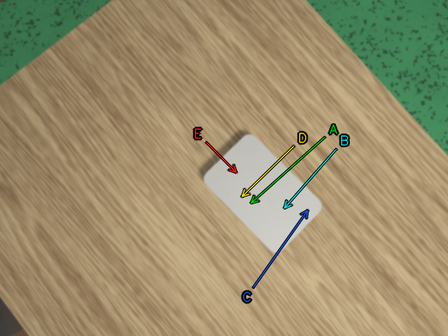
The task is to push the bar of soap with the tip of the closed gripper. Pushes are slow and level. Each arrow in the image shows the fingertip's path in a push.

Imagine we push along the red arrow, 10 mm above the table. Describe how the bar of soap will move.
It slides along with almost no turn.
